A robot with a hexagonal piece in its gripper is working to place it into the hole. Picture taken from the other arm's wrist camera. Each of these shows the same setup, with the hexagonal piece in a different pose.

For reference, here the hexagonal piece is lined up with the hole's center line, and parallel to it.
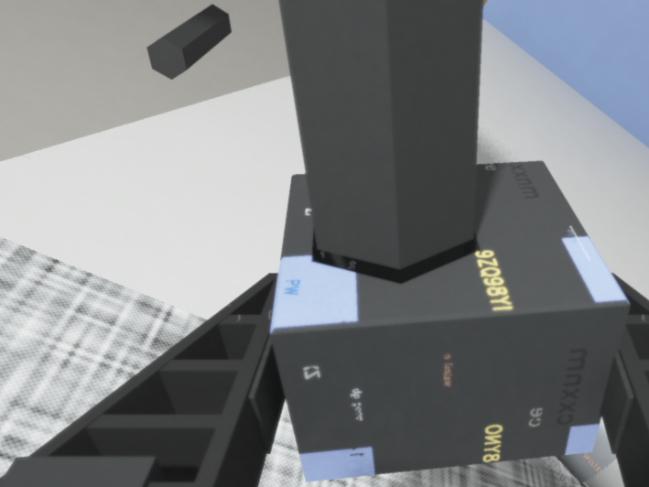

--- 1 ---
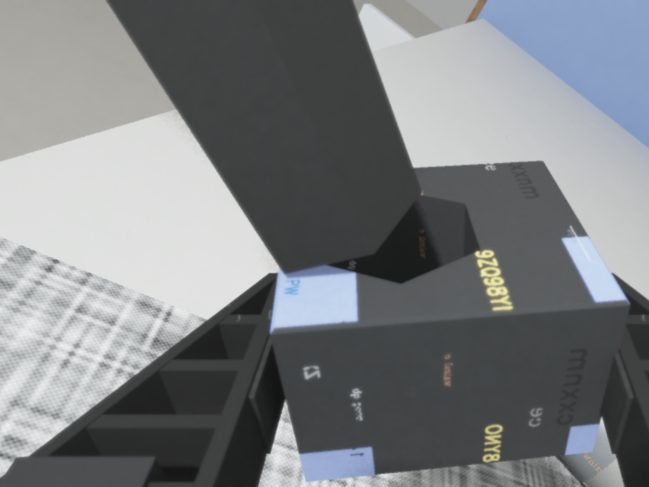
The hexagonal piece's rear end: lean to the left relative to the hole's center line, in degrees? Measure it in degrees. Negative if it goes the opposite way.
17
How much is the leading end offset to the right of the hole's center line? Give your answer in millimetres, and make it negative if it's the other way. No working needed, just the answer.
-8.8
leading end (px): [336, 212]

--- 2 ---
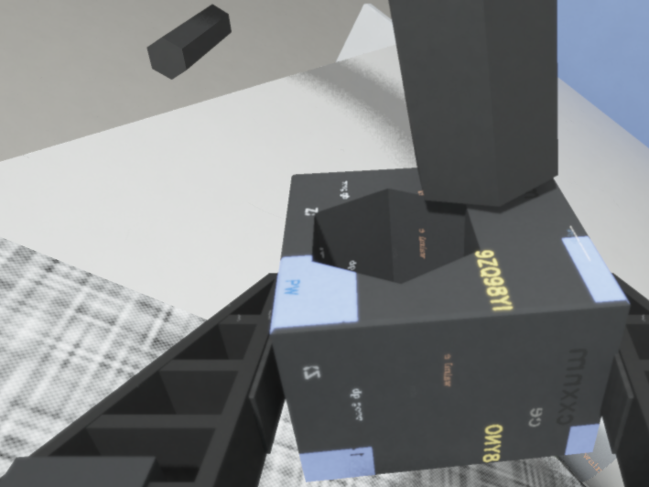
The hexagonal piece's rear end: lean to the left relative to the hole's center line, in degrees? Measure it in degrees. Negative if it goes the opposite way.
8
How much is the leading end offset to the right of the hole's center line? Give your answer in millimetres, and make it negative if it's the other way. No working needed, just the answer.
15.8
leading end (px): [484, 170]

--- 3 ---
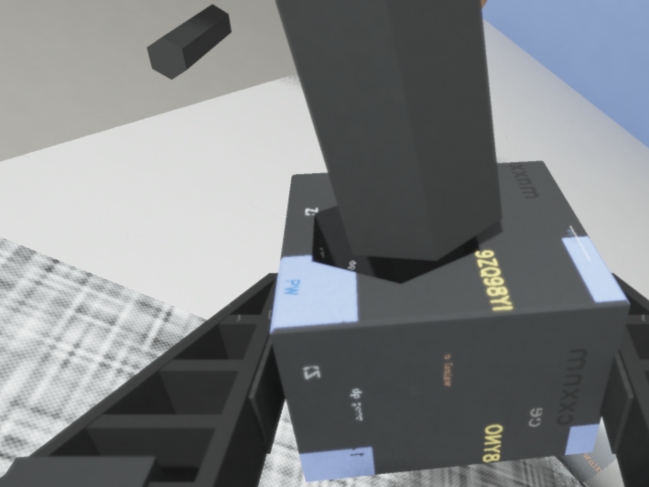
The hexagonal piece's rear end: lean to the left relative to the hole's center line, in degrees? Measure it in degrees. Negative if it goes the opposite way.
9
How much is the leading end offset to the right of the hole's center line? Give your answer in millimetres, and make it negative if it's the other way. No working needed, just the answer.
4.5
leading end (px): [420, 214]

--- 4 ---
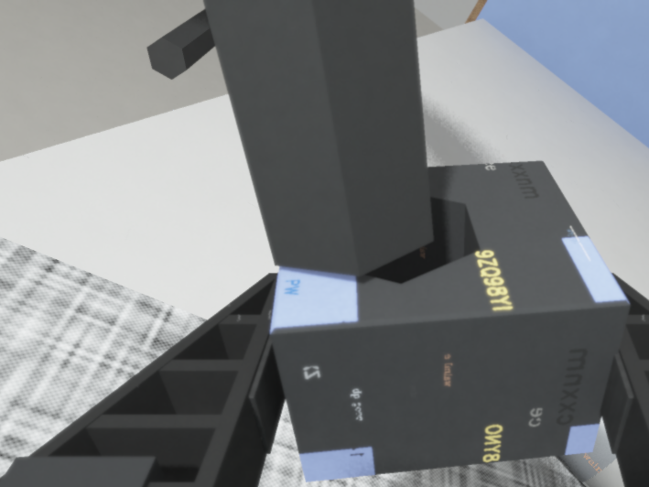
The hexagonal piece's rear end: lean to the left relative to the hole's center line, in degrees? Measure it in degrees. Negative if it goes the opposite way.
3
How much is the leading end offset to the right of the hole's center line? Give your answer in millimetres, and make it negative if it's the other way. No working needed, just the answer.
-6.8
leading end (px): [351, 232]
